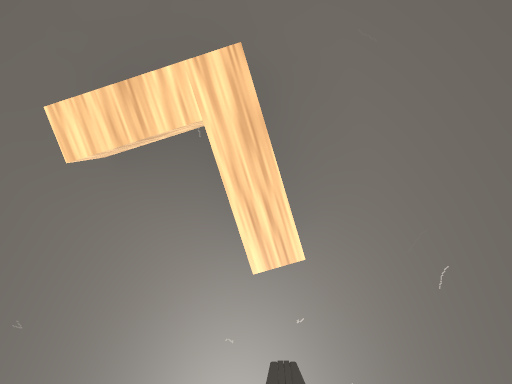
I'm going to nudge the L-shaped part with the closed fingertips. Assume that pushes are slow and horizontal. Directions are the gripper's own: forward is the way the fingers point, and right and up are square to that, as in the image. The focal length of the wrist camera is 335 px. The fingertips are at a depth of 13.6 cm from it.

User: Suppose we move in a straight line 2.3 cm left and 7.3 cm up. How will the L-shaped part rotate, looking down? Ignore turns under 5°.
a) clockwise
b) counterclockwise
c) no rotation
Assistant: c
